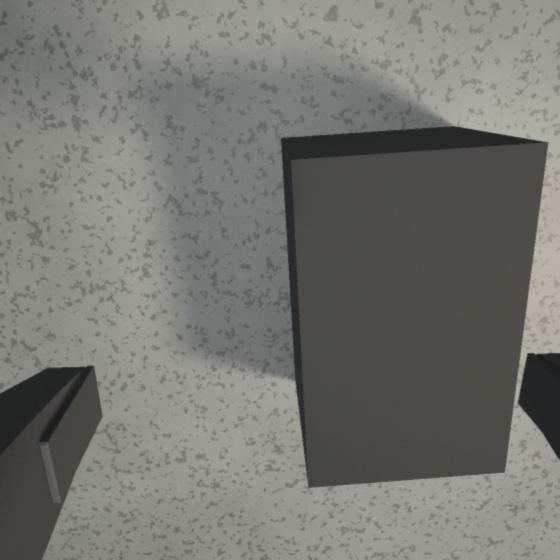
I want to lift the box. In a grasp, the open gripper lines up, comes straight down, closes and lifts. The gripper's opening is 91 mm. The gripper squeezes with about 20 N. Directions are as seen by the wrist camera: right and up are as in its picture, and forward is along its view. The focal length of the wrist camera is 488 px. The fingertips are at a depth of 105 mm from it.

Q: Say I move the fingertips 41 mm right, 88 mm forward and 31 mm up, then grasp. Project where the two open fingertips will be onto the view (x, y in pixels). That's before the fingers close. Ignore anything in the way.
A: (286, 259) and (514, 254)

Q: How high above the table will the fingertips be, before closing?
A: 62 mm

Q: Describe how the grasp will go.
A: It's held firmly, and lifts cleanly.
